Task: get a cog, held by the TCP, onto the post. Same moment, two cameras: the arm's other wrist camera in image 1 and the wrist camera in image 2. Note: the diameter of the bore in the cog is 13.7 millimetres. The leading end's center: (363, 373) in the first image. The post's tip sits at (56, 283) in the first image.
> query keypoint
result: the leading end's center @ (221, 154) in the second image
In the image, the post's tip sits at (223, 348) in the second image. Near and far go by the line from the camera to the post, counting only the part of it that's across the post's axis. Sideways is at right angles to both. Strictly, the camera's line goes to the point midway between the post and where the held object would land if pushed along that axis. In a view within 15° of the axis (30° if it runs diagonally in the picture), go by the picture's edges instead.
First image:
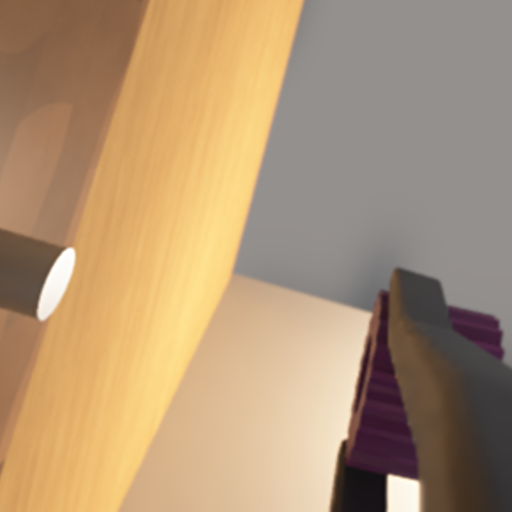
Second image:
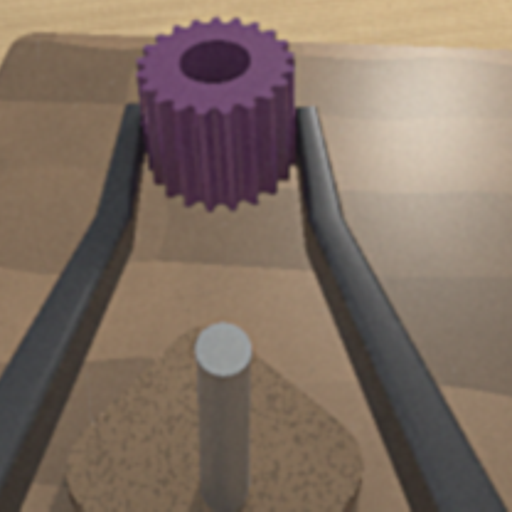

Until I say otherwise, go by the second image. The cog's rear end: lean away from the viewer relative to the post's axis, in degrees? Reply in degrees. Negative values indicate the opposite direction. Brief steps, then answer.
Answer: Leading end at (221, 154)
20 mm back along its center line: (215, 72)
If it were straight, that would be at (221, 73)
The difference has a component of 0.9 px away from the viewer
At about 3.35 px/mm, that's 0.9 / 3.35 = 0.3 mm
Its rear end leans asin(0.3 / 20) = 1° that way, so its leading end points toward the viewer
=> 1
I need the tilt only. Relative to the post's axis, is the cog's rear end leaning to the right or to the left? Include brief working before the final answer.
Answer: Leading end at (221, 154)
20 mm back along its center line: (215, 72)
If it were straight, that would be at (221, 73)
The difference has a component of 5.3 px to the left
At about 5.31 px/mm, that's 5.3 / 5.31 = 1.0 mm
Its rear end leans asin(1.0 / 20) = 3° that way, so its leading end points to the right
=> left
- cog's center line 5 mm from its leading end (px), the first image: (389, 379)
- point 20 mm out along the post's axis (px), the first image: (160, 314)
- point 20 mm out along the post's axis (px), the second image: (223, 289)
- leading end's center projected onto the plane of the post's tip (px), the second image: (223, 348)
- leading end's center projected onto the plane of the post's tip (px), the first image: (56, 283)
